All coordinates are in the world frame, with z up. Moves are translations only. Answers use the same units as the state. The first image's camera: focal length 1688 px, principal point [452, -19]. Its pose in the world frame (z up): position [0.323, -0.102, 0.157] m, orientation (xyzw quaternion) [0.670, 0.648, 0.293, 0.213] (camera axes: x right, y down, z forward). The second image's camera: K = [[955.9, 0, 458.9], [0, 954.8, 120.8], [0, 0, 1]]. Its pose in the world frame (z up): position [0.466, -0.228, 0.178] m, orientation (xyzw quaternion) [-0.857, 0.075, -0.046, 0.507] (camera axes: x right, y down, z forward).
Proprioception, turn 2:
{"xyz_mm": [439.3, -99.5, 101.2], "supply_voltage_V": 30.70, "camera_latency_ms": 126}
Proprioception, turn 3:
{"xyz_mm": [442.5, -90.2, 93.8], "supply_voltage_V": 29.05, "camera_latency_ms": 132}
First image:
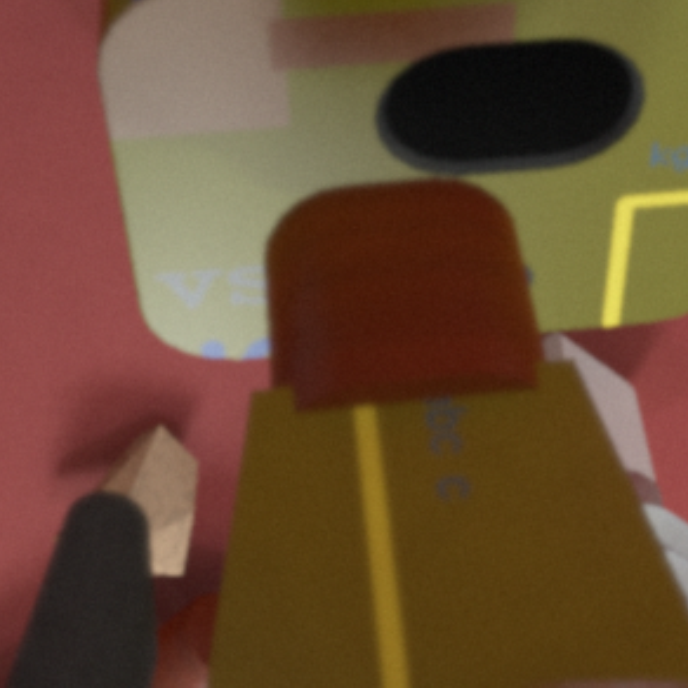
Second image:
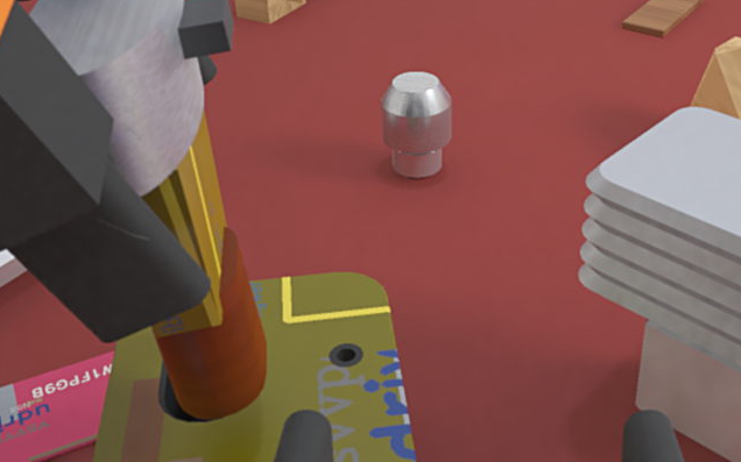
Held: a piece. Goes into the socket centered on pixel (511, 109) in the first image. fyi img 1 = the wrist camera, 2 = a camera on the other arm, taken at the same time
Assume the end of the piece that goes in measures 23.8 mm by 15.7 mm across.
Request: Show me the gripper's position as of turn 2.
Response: [439.3, -99.5, 101.2]

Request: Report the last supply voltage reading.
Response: 29.05 V

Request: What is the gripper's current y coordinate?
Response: -90.2 mm

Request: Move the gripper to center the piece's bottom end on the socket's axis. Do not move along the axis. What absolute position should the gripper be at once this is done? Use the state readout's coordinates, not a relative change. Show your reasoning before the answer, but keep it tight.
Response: Now at [442.5, -90.2, 93.8]
Move by [-4.7, 12.9, 0.0]
x: 442.5 - 4.7 = 437.8
y: -90.2 + 12.9 = -77.3
z: 93.8 + 0.0 = 93.8
Answer: [437.8, -77.3, 93.8]
